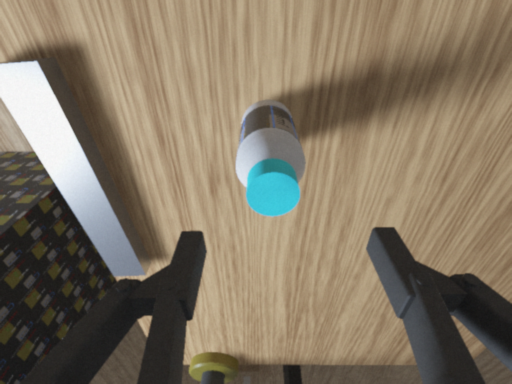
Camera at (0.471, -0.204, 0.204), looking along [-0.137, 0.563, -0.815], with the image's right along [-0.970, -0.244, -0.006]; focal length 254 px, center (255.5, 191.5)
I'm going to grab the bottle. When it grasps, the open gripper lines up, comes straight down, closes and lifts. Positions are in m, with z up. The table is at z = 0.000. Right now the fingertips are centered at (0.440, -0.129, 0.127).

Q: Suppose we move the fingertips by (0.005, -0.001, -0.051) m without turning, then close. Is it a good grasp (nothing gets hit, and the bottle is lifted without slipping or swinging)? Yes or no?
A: Yes

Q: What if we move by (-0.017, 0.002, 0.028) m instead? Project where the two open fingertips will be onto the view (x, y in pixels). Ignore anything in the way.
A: (238, 312) and (438, 309)

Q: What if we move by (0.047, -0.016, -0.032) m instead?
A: (122, 151) and (269, 147)

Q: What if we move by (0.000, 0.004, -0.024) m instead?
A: (212, 212) and (347, 209)

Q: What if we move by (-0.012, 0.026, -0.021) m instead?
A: (227, 249) and (352, 246)

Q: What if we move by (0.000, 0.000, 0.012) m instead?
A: (200, 264) and (379, 261)

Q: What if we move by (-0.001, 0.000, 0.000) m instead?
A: (206, 241) and (369, 238)

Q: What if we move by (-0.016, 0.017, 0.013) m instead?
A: (232, 295) and (393, 293)
